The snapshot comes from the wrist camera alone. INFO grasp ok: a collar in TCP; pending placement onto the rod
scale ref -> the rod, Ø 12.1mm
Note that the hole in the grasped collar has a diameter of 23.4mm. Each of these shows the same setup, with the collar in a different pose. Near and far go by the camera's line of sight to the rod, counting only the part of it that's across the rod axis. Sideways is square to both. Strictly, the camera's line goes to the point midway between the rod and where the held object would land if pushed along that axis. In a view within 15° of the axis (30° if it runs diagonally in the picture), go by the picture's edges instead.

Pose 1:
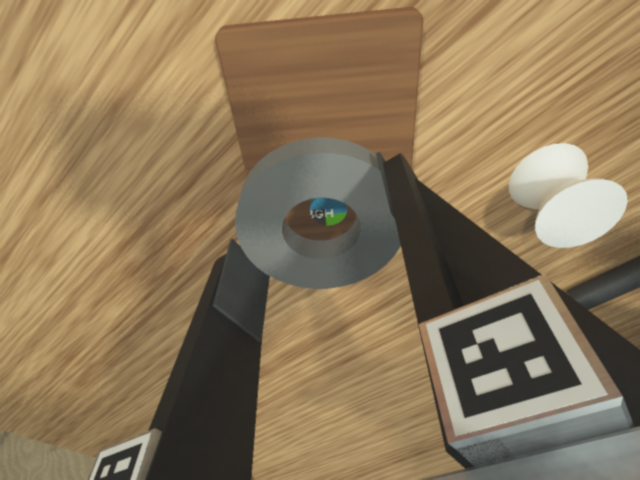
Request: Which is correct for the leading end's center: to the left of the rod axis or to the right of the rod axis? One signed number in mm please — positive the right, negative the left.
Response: -2.5

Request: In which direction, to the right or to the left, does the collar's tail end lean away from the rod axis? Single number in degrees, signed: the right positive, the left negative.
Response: 0.1

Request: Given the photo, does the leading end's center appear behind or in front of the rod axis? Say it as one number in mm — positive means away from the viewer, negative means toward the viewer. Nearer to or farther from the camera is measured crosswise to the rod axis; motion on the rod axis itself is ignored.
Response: -3.0

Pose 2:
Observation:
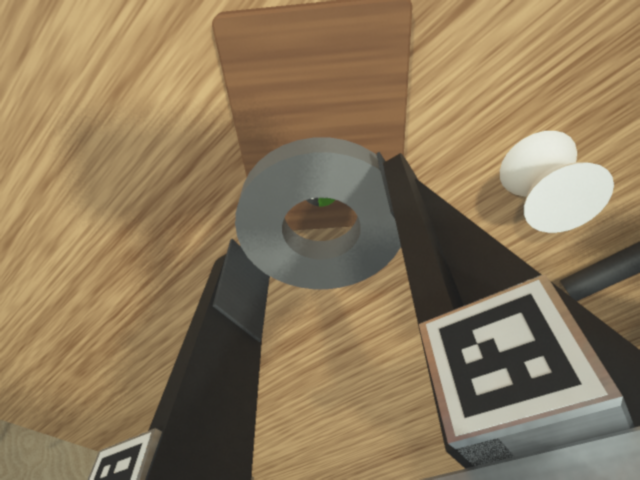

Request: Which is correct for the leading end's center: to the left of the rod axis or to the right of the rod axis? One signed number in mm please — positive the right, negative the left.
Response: 0.0

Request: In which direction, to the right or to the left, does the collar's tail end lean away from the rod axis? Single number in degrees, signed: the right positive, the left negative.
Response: 0.0

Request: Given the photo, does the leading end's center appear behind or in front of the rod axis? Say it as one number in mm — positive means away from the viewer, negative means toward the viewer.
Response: 0.0

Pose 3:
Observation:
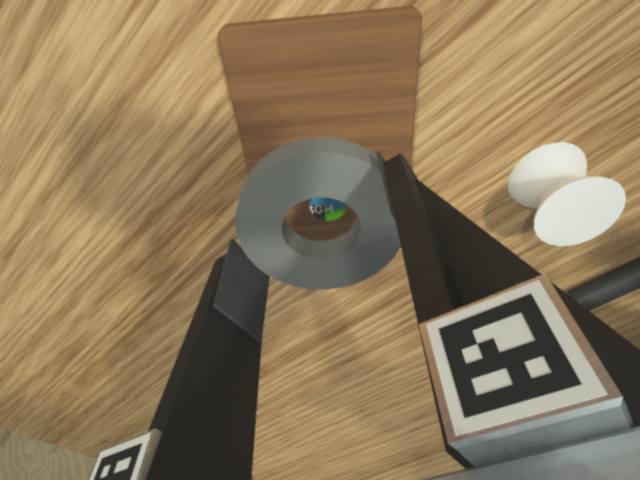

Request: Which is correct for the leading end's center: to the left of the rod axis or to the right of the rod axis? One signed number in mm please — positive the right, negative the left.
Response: -2.3

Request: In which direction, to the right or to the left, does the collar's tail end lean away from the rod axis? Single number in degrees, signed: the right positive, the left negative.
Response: 0.0

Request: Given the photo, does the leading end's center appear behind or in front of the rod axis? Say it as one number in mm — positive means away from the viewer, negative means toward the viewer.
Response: -2.5

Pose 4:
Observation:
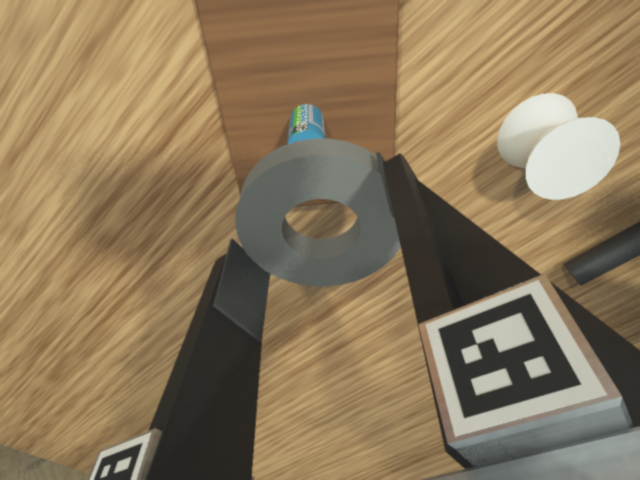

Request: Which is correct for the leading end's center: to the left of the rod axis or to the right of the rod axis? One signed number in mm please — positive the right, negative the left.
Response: 4.1

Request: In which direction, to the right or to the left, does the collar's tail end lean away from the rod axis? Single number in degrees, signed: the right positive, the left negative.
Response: -1.8

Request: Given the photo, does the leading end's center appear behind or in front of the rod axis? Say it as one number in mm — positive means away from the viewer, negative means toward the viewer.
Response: 16.1

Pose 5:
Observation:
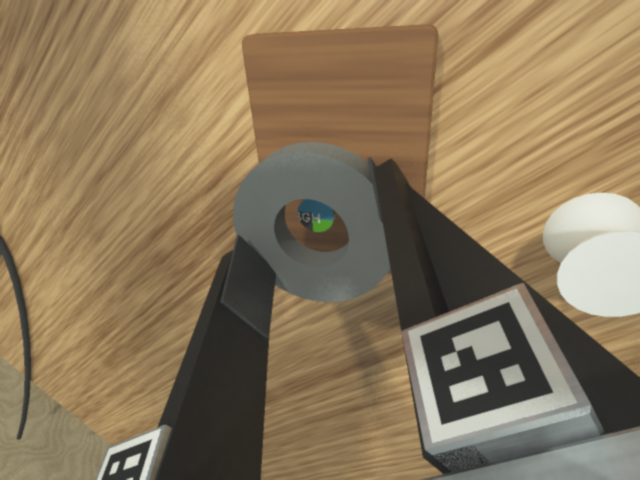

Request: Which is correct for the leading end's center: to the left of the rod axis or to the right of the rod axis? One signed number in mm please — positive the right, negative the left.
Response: 2.0

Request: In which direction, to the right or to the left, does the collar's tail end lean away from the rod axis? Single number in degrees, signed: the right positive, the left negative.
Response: -0.1

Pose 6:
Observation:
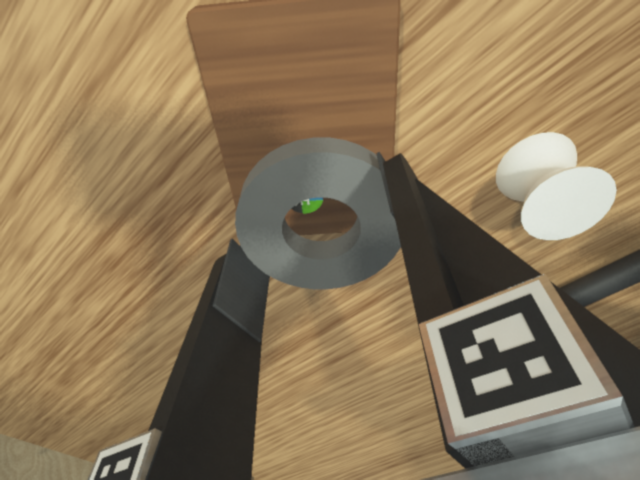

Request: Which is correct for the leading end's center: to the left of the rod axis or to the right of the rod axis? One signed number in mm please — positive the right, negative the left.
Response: 5.4

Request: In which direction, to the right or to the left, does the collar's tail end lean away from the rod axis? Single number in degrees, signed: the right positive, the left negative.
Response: 0.0

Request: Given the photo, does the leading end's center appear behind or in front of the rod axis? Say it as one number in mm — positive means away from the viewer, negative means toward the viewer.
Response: 2.9

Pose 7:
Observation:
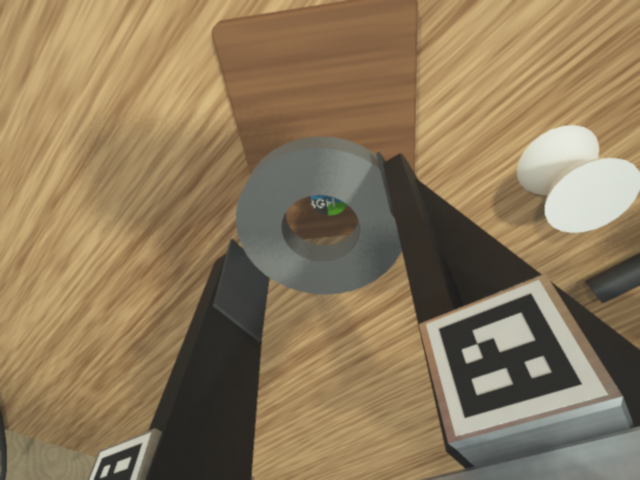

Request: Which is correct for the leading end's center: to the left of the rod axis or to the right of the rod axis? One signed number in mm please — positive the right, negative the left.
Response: -2.3

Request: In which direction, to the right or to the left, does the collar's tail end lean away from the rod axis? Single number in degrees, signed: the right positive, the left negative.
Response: -3.7

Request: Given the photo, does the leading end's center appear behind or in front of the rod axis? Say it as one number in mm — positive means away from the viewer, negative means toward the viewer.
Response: 1.0

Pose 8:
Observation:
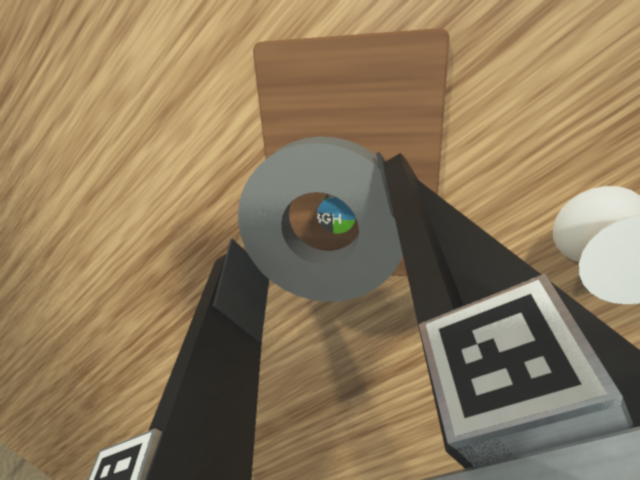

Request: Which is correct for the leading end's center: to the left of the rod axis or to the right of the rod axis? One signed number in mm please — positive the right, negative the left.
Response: -2.8

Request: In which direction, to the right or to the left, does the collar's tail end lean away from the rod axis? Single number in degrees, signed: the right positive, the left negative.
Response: 0.0

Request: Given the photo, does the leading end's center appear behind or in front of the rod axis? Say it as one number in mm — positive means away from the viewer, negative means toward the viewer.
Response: 2.1
